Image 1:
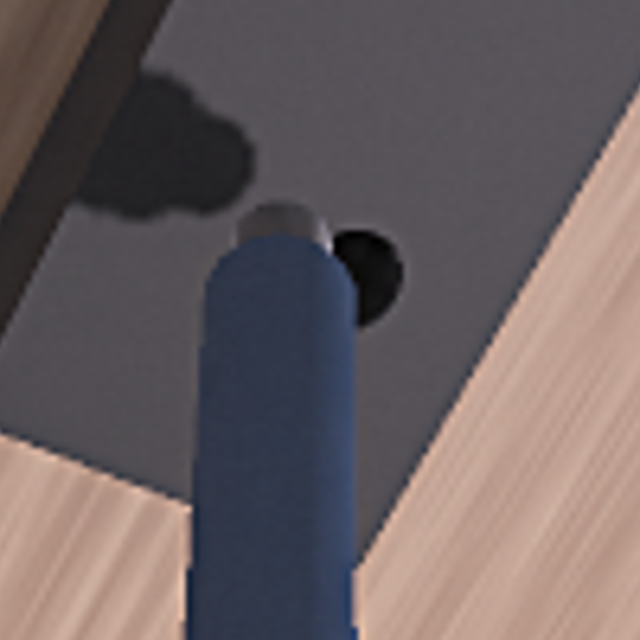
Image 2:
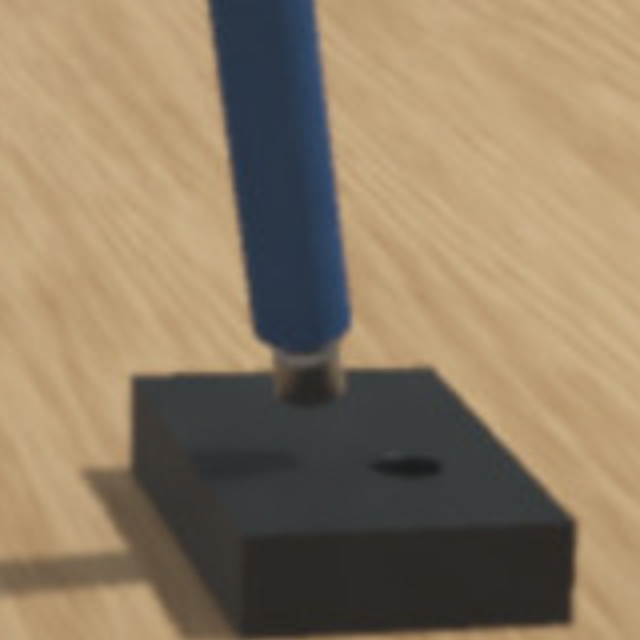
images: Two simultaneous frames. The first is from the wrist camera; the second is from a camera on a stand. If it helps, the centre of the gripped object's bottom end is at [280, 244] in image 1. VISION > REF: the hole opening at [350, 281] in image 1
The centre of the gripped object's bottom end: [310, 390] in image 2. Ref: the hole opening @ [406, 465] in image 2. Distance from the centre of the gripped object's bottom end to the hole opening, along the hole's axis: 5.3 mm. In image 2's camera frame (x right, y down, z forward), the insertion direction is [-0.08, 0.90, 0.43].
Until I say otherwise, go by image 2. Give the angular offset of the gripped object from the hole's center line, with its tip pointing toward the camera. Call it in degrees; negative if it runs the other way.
-15

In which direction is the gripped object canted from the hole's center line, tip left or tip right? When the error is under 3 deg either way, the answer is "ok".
Right

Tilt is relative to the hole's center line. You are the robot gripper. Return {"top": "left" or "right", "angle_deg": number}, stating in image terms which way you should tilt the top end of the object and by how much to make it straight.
{"top": "right", "angle_deg": 7}

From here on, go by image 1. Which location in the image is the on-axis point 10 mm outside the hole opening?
[406, 368]

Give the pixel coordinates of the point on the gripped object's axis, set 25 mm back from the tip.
[272, 547]

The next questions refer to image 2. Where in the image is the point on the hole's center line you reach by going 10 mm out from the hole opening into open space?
[410, 331]

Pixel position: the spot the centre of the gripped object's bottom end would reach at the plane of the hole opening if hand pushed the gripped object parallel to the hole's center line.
[309, 461]

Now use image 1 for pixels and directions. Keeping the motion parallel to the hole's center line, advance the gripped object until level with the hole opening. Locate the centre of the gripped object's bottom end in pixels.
[253, 200]
